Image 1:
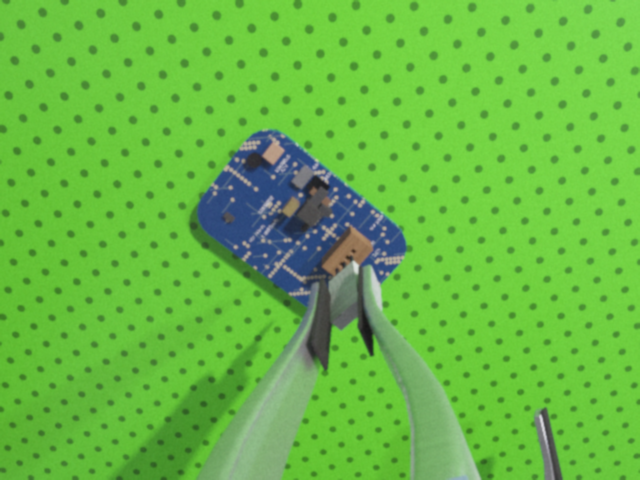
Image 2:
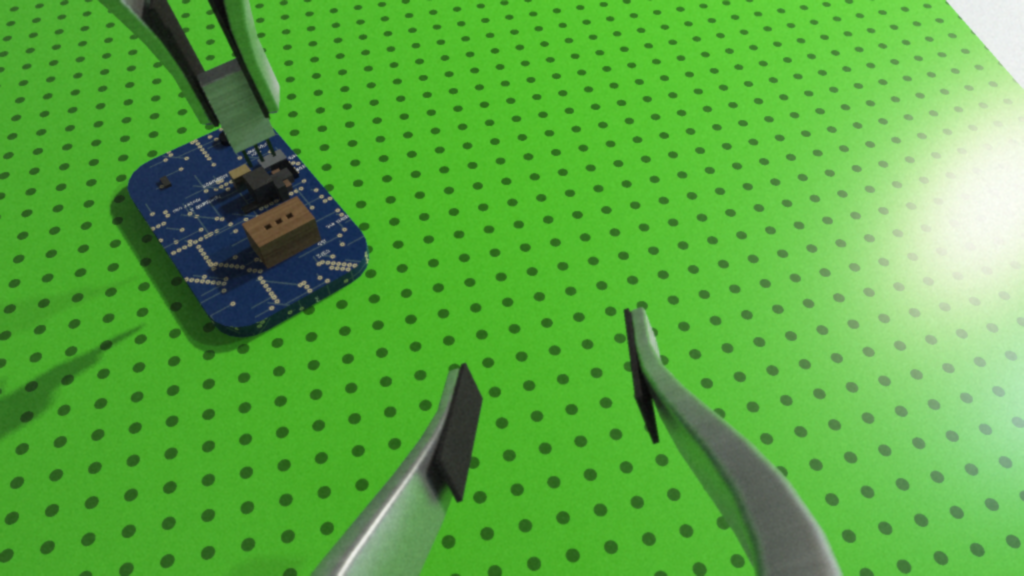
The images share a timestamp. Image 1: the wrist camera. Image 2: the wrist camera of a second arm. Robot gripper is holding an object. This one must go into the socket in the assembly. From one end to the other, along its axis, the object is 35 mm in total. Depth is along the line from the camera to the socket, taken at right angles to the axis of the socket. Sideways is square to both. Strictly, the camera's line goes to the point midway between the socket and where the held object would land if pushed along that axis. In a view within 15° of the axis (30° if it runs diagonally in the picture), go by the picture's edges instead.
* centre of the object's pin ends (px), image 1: [344, 262]
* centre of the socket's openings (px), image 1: [347, 258]
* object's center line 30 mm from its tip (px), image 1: [348, 307]
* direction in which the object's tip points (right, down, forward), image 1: [-0.01, -0.42, 0.91]
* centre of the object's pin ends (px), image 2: [262, 160]
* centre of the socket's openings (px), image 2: [278, 221]
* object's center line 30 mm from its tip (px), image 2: [227, 84]
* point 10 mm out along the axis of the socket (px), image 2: [270, 197]
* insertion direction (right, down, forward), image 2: [0.01, 0.59, 0.81]
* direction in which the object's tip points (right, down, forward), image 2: [0.03, 0.49, 0.87]
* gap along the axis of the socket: 19.2 mm
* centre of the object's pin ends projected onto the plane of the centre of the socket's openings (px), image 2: [278, 207]
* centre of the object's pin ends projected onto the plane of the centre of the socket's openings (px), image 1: [342, 245]

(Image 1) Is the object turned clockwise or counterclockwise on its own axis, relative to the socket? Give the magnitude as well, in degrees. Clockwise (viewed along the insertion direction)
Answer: clockwise, 5 deg

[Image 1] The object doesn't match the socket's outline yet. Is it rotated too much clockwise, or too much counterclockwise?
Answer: It's rotated too much clockwise.

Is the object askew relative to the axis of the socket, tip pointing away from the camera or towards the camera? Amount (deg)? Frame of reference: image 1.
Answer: towards, 7 deg

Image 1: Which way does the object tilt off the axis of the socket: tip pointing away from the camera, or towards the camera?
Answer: towards

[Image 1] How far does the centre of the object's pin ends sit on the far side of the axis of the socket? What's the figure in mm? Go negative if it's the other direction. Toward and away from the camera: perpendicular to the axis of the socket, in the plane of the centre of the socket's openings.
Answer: -5.4

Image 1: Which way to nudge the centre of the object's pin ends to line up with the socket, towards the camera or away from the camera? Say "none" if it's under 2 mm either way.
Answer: away

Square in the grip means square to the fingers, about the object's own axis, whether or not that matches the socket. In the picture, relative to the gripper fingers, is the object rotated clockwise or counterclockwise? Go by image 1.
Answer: It's rotated counterclockwise.

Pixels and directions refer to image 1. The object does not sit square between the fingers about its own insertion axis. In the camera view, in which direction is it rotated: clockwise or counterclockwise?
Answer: Counterclockwise

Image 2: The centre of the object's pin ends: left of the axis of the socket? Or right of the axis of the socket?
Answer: right

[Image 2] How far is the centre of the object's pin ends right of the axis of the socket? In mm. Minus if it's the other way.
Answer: +1.4
